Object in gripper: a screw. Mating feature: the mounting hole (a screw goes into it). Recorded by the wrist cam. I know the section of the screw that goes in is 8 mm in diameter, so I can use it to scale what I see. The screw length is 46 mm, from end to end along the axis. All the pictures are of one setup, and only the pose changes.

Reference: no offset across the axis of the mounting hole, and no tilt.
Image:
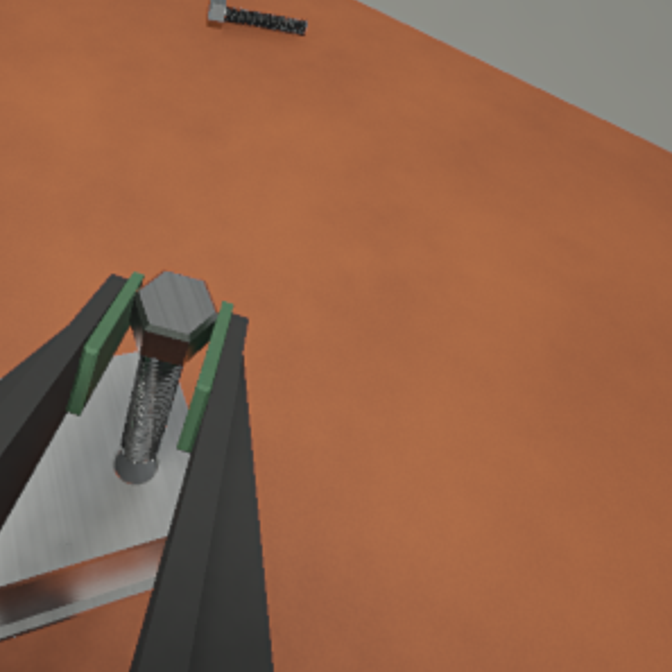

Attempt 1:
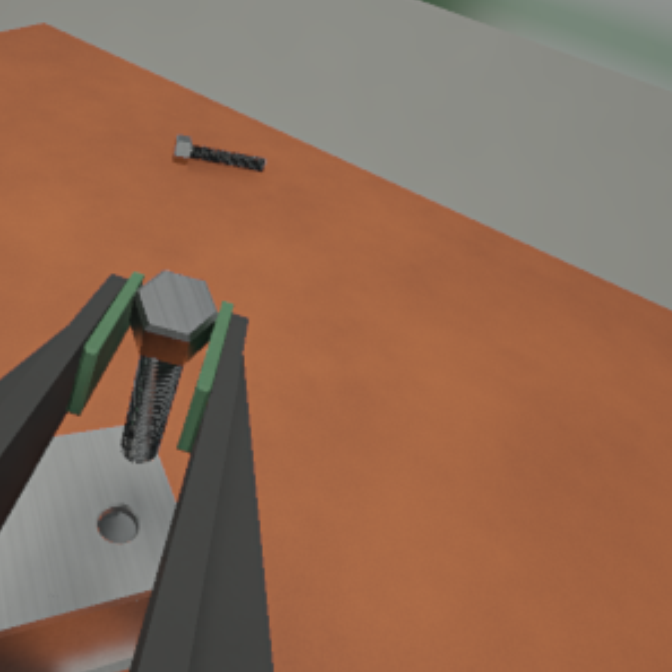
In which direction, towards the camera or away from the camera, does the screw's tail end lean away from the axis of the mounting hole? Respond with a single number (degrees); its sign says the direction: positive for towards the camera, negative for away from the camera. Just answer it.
14
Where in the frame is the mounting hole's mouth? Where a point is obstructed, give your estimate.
[118, 523]

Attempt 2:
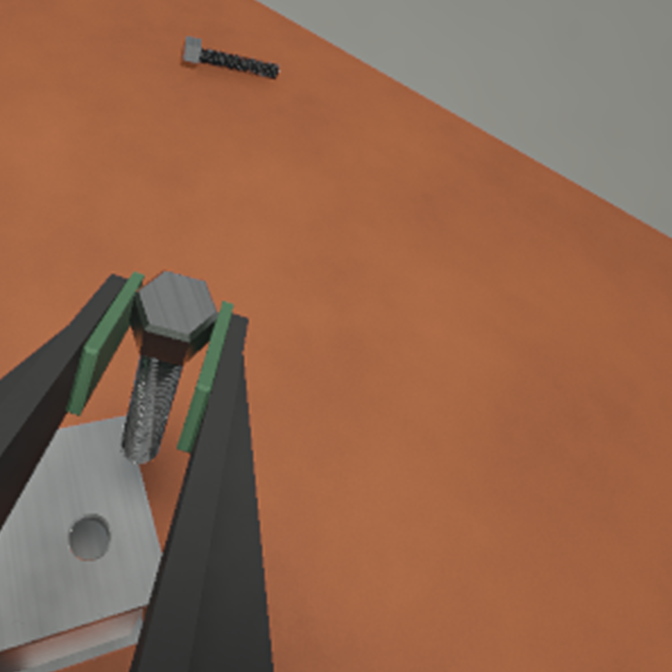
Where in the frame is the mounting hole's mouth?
[89, 536]

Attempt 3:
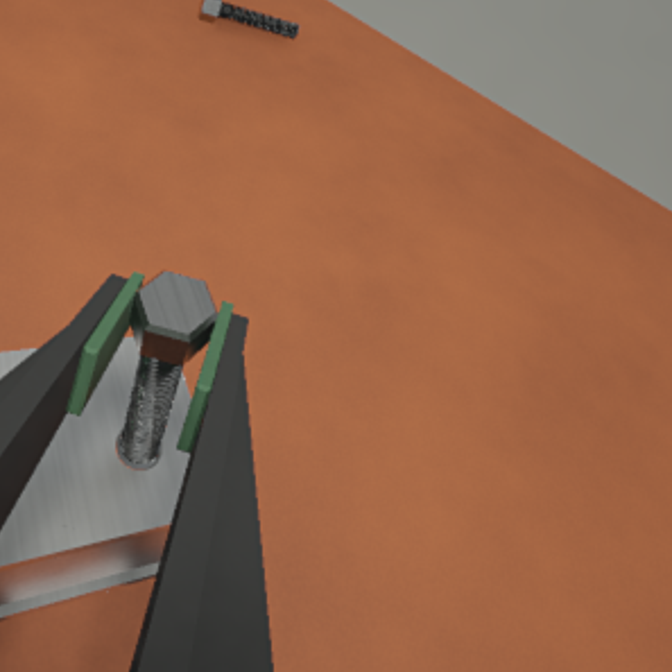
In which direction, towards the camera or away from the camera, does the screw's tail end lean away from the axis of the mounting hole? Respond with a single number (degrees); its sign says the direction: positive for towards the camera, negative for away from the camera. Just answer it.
3
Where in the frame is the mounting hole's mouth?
[138, 446]

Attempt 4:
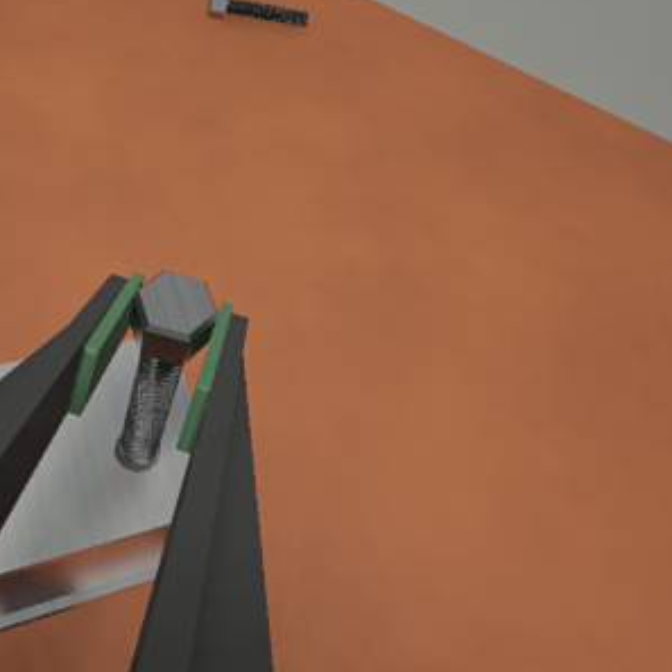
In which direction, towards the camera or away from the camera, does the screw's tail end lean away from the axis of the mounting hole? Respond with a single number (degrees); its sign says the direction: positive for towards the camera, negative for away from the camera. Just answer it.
0
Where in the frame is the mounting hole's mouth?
[137, 448]

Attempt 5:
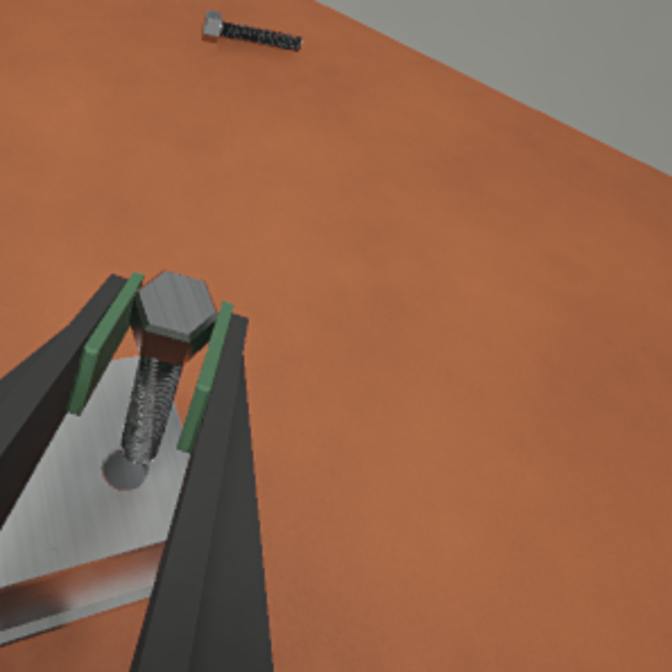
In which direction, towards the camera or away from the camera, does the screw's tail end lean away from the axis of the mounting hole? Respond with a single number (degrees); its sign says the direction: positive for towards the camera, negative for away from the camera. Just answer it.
2
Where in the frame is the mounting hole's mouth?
[125, 467]
